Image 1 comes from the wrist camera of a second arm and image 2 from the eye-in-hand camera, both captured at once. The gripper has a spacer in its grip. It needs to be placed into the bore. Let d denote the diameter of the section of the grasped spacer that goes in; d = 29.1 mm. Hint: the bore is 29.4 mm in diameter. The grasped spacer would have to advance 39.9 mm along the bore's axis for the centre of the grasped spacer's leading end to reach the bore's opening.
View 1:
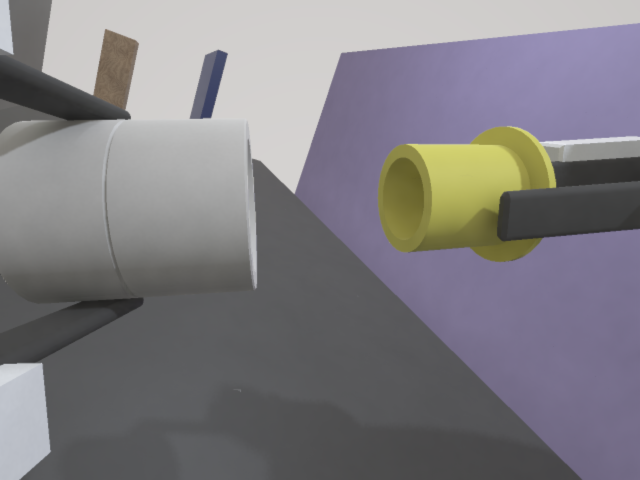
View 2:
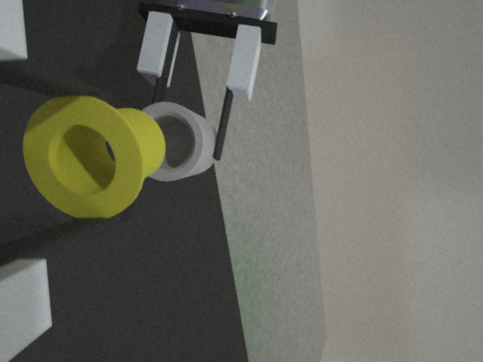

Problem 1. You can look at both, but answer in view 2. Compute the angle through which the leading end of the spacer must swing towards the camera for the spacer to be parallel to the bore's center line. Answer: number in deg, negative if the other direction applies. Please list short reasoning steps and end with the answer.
Leading end at (131, 144)
30 mm back along its center line: (86, 159)
If it were straight, that would be at (87, 141)
The difference has a component of 1.4 px further from the camera
At about 3.03 px/mm, that's 1.4 / 3.03 = 0.5 mm
Its tail end leans asin(0.5 / 30) = 1° that way, so its leading end points nearer to the camera
Answer: -1

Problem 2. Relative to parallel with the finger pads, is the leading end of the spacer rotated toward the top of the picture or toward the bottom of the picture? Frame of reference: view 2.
up

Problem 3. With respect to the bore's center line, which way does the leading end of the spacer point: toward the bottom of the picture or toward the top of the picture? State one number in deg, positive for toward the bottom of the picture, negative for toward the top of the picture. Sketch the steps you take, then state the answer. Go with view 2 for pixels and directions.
Leading end at (131, 144)
30 mm back along its center line: (86, 159)
If it were straight, that would be at (87, 141)
The difference has a component of 17.8 px toward the bottom of the picture
At about 3.19 px/mm, that's 17.8 / 3.19 = 5.6 mm
Its tail end leans asin(5.6 / 30) = 11° that way, so its leading end points toward the top of the picture
Answer: -11
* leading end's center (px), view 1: (401, 199)
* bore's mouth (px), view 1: (252, 206)
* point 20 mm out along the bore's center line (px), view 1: (330, 203)
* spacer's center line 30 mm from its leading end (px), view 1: (492, 195)
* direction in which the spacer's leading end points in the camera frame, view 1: [-0.95, 0.06, -0.30]
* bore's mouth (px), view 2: (164, 142)
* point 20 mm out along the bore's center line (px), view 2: (150, 140)
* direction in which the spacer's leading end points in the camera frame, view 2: [0.13, -0.27, 0.95]
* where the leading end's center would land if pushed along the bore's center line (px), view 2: (164, 146)
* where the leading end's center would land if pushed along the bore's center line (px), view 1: (252, 204)

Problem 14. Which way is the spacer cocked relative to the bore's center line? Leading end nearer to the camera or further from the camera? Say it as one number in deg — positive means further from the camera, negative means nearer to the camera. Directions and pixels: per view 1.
-11
